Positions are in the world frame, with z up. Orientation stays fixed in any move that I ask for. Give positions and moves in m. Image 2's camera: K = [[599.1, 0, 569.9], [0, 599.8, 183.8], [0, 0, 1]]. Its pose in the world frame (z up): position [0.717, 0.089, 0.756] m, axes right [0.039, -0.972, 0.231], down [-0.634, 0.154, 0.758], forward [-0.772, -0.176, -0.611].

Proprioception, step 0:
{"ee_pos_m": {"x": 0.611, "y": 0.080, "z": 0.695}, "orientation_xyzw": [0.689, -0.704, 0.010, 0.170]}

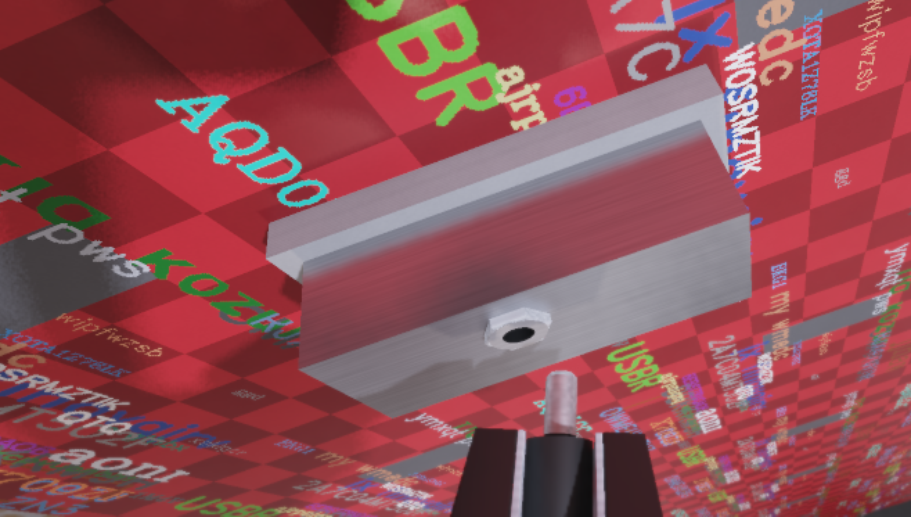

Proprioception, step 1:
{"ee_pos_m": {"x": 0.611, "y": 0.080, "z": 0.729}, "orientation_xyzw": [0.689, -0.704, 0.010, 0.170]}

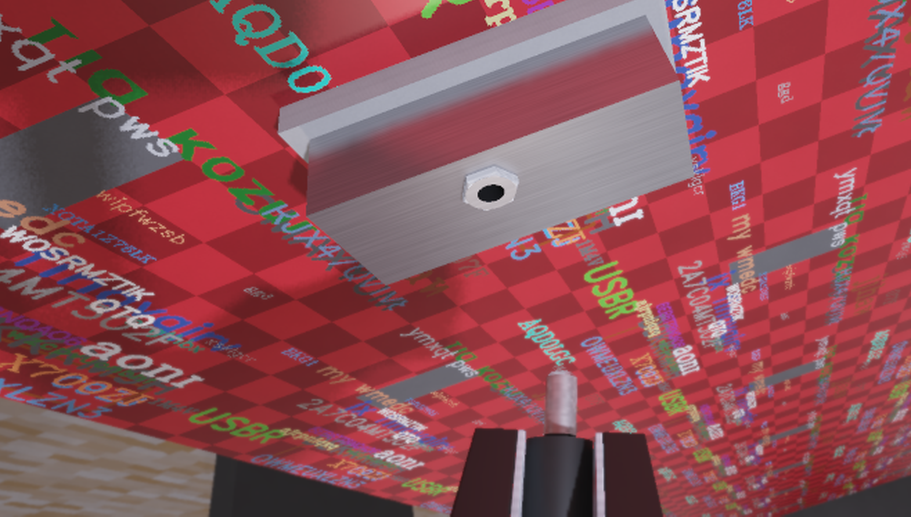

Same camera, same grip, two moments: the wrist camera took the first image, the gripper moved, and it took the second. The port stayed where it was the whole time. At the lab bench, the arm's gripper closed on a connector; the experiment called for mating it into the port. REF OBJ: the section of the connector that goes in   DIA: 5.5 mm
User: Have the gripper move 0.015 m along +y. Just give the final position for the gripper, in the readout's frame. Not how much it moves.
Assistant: {"x": 0.611, "y": 0.095, "z": 0.729}
